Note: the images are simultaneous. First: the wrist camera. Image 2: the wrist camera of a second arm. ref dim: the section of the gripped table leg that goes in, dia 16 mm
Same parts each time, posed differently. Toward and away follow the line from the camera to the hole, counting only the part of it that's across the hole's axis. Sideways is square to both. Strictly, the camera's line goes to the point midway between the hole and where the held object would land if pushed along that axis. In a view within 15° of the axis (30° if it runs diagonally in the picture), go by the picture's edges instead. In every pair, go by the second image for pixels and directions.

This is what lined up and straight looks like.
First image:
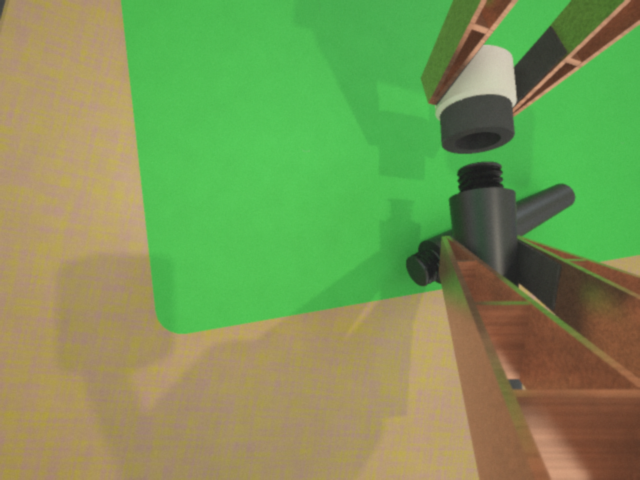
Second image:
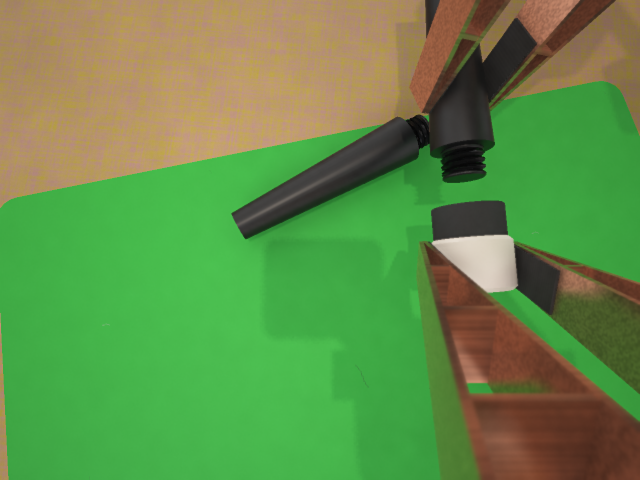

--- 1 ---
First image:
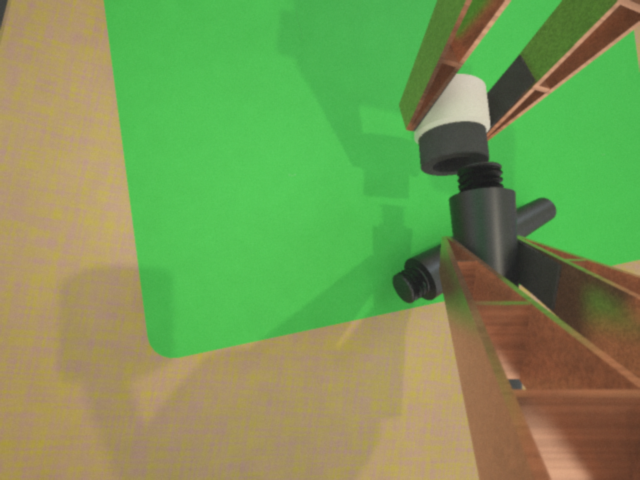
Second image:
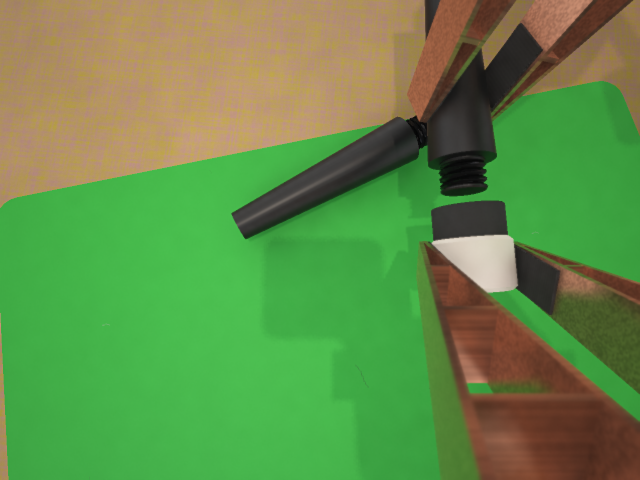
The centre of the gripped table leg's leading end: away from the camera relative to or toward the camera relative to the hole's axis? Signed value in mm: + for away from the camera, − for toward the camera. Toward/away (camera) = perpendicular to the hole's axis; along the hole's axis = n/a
-9

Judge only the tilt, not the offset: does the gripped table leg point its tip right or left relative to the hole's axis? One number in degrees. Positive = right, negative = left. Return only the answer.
-1

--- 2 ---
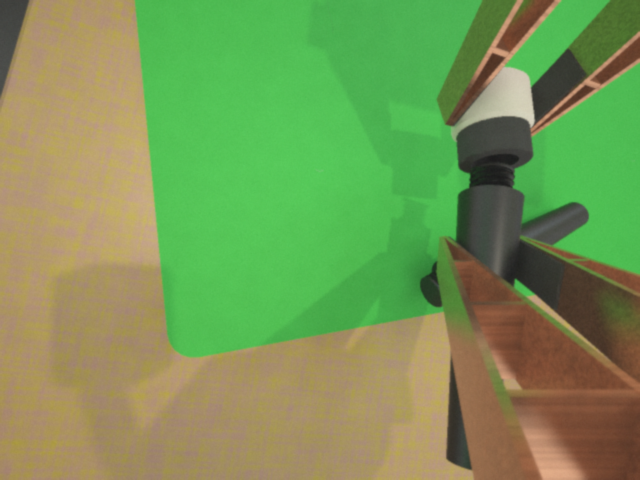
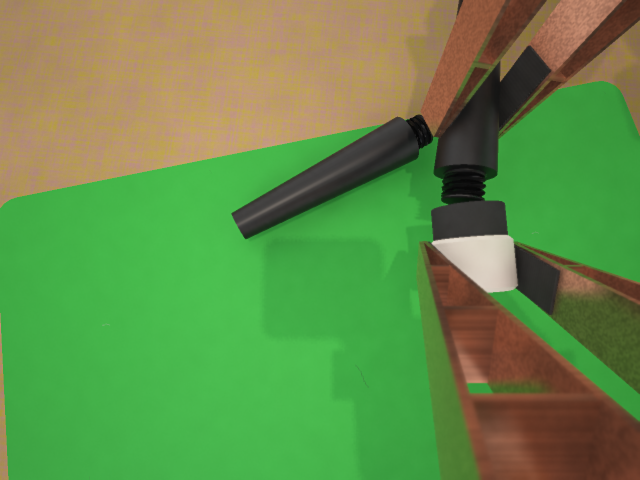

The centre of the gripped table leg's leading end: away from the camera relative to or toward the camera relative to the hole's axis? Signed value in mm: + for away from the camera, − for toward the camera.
2

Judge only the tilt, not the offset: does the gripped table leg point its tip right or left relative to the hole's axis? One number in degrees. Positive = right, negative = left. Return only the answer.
-9

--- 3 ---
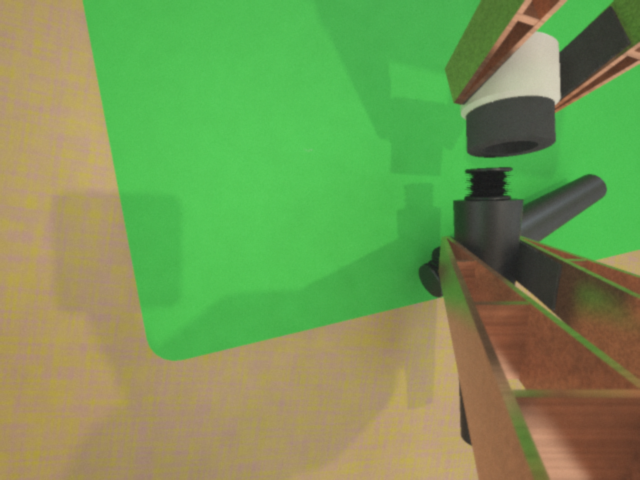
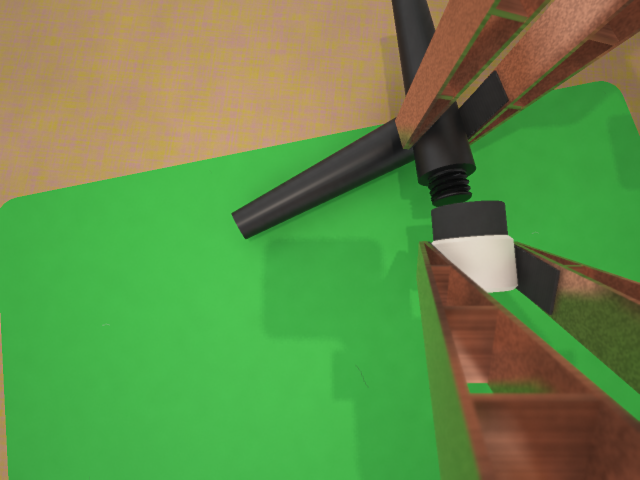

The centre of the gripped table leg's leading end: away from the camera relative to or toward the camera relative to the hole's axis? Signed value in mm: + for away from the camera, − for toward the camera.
9

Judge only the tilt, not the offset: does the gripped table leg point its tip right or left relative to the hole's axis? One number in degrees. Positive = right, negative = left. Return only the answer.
7
